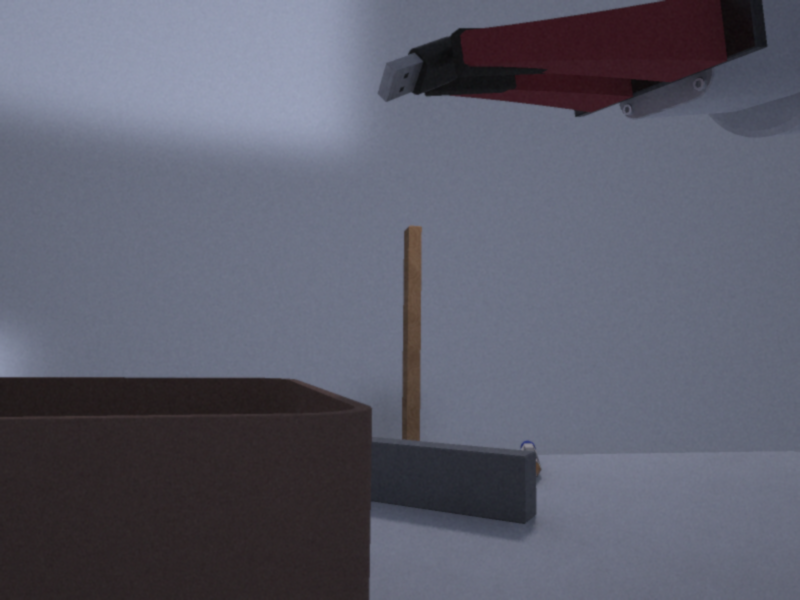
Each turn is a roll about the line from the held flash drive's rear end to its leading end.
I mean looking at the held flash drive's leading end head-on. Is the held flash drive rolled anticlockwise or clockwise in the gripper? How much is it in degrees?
Anticlockwise, 31°

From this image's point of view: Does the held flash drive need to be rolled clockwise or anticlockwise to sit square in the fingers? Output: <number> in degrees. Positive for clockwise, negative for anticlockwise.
31

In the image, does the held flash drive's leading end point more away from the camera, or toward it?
Toward
